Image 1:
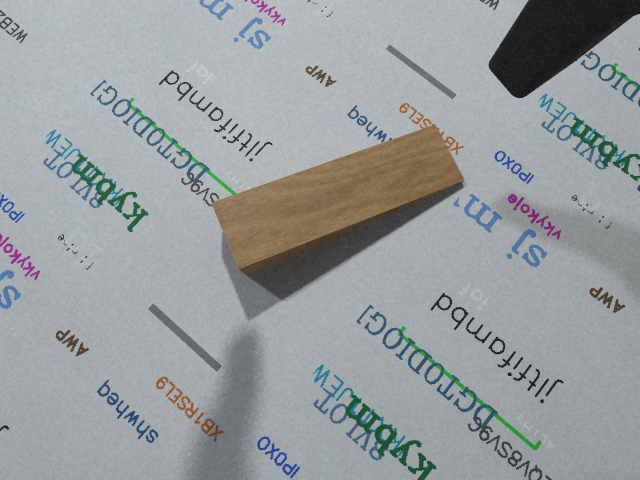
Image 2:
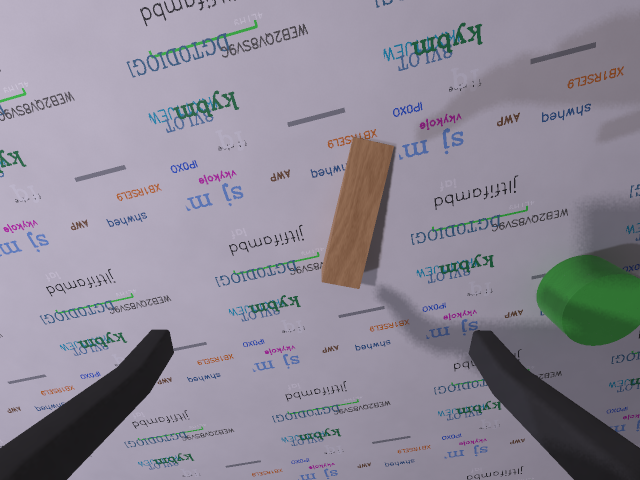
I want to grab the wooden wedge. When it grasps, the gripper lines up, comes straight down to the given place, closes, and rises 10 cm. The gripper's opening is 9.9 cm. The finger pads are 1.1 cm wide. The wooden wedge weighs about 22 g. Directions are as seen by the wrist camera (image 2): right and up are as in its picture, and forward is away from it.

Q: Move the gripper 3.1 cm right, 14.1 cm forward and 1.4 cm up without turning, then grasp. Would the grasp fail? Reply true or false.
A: false

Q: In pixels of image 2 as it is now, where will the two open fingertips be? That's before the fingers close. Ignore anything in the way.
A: [296, 266] and [427, 266]

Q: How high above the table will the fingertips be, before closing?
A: 0.8 cm

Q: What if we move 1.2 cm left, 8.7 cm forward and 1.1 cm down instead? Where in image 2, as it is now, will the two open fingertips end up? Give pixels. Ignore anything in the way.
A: [216, 315] and [383, 316]

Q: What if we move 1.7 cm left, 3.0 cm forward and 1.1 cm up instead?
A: [162, 295] and [398, 295]
